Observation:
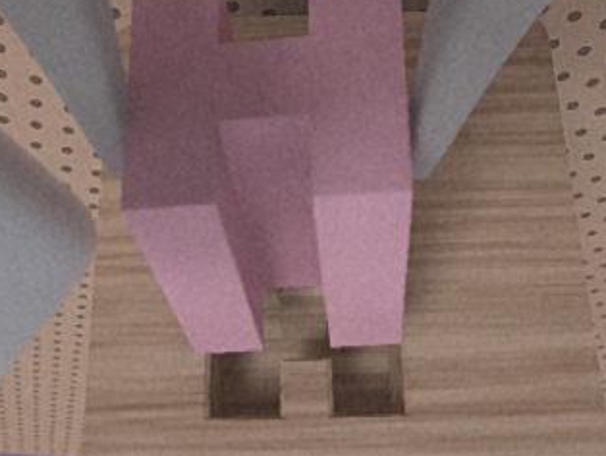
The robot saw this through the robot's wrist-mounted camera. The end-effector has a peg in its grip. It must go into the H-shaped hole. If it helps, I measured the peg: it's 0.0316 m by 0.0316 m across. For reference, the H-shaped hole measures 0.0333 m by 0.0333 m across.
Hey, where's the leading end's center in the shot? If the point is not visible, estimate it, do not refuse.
[295, 257]
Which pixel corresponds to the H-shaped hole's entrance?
[304, 324]
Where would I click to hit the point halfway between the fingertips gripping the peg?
[270, 157]
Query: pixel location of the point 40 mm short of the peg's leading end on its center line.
[263, 82]
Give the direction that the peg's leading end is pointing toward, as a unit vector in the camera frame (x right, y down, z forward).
[0.12, 0.29, 0.95]
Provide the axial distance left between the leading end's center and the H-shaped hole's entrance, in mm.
14.5 mm
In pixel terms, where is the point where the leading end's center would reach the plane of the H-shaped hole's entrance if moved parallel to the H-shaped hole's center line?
[295, 300]
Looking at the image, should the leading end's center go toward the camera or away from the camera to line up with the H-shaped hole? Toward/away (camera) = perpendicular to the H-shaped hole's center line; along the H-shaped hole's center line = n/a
Toward
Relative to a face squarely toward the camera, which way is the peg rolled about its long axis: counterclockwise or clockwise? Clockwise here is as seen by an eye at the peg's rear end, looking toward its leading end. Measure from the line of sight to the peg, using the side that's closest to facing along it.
Clockwise
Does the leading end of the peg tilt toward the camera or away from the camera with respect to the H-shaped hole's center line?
Away
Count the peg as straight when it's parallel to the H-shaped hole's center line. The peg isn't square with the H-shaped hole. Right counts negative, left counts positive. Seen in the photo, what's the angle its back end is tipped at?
5°
